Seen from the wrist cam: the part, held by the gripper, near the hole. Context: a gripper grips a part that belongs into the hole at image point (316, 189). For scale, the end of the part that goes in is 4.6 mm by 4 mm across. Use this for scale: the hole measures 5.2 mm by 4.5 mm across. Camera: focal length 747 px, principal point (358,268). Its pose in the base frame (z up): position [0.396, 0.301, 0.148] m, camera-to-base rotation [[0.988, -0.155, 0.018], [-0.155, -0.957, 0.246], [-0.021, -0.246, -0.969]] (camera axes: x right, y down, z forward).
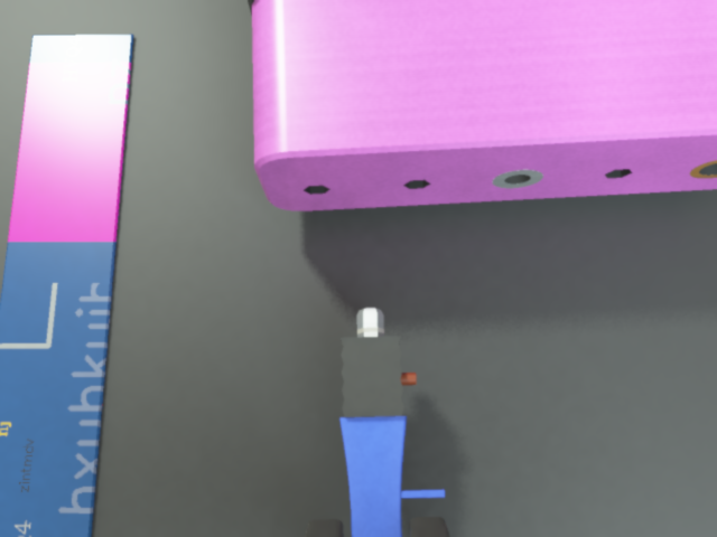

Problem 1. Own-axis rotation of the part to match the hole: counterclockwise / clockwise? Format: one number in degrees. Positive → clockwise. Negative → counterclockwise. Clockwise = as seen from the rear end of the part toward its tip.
0
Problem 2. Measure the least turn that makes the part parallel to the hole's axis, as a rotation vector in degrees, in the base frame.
[0, 0, 1]
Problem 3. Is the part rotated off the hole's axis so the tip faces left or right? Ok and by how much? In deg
1° right
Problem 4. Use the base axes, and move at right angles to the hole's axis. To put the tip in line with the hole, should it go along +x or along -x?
-x
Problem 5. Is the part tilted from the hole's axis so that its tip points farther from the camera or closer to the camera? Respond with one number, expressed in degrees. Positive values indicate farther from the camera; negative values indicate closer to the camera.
0
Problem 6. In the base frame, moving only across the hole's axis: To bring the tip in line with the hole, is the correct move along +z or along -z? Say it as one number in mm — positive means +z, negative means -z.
-1.6
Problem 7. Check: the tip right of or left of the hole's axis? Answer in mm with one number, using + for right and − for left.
8.5
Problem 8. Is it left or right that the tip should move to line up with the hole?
Left
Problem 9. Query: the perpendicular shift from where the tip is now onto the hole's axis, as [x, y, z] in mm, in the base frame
[-8.5, 0.9, -1.6]
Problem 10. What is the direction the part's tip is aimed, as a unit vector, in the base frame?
[0.13, 0.99, -0.01]
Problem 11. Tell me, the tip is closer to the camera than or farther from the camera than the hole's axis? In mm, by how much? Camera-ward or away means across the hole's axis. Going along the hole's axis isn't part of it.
1.9 mm closer
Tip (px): (369,310)
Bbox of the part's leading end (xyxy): [359, 308, 380, 312]
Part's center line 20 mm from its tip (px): (373,427)
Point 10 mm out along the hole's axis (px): (318,242)
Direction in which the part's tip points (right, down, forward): [-0.03, -0.97, 0.25]
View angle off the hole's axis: 70°
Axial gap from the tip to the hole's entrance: 23.3 mm
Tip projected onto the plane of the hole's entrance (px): (363,184)
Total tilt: 1°
